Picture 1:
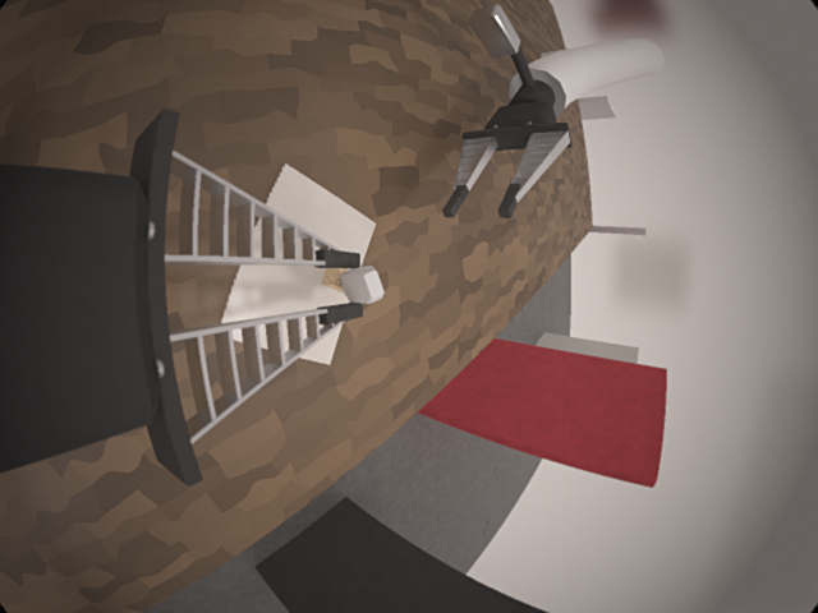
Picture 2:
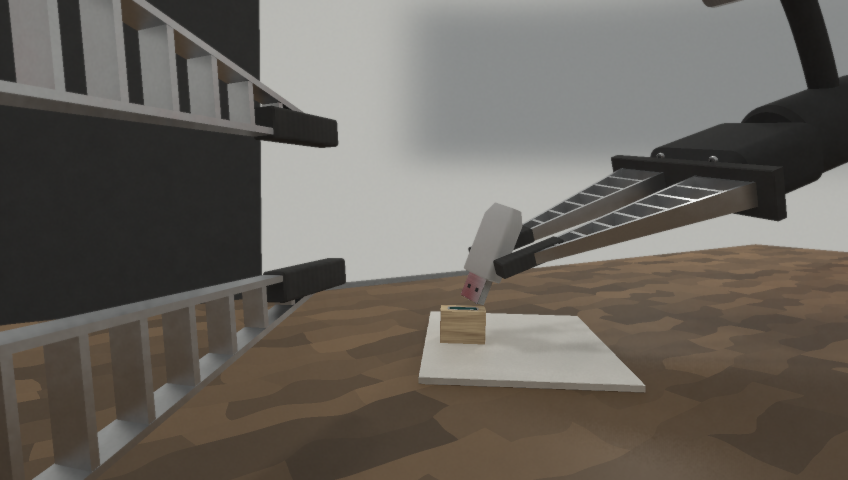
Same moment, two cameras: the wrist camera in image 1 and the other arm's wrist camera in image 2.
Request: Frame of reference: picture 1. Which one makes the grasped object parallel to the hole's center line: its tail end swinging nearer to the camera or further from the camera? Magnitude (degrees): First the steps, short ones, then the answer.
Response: If it were straight, the grasped object would be seen about 37° from end-on
It's seen about 18° from end-on
Its tail end leans 37 - 18 = 19° nearer to the camera, so its leading end points further from the camera
Final answer: 19 degrees further

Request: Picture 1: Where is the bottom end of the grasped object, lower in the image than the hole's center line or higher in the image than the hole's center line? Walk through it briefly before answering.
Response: Leading end at (345, 285), hole at (349, 280)
Gap along the axis ≈ 3.0 mm
Pushed straight in, it lands at (342, 285)
Its miss has a component of 5.3 px toward the bottom of the picture
Scale that way ≈ 1.61 px/mm
Offset = 5.3 / 1.61 = 3.3 mm
Final answer: lower

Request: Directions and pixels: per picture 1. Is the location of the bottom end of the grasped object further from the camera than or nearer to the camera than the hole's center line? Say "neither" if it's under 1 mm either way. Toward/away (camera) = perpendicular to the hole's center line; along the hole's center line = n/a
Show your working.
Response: Picture 1: leading end at (345, 285), hole at (349, 280)
Picture 2: leading end at (471, 300), hole at (463, 308)
Let g be the gap along the axis, d the offset away from picture 1's camera, and s the offset downward in picture 1
s ≈ 3.3 mm
In picture 1 it looks -2.2 mm out along the axis: 0.61 g + 0.79 d - 0.01 s = -2.2
In picture 2 it looks 3.9 mm out along the axis: 0.98 g - 0.06 d + 0.21 s = 3.9
Solving: g = 3.0 mm, d = -5.0 mm
Final answer: nearer

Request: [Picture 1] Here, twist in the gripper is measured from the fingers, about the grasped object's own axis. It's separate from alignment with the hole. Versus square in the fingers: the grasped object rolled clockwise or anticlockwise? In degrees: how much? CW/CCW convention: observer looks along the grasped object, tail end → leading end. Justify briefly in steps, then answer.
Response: Across its leading end, its midline runs from (341, 276) to (348, 295)
Square in the fingers, that would run from (344, 276) to (345, 295)
So it's rolled about 18° anticlockwise
Final answer: 18 degrees anticlockwise

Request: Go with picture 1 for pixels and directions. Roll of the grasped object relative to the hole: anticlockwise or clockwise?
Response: clockwise

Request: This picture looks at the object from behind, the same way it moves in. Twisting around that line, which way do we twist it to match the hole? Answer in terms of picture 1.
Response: Counterclockwise.

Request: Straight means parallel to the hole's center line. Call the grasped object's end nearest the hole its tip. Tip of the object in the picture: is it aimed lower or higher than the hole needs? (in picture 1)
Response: lower

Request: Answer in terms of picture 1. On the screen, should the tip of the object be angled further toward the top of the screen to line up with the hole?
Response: Yes
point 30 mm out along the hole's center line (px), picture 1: (382, 284)
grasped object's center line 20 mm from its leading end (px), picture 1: (356, 285)
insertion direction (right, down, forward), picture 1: [-0.75, -0.12, 0.66]
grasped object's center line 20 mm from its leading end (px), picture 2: (487, 259)
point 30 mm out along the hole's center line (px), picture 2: (464, 242)
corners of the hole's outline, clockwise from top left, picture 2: (449, 306), (476, 307), (477, 310), (449, 309)
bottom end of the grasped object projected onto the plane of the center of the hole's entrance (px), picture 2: (471, 306)
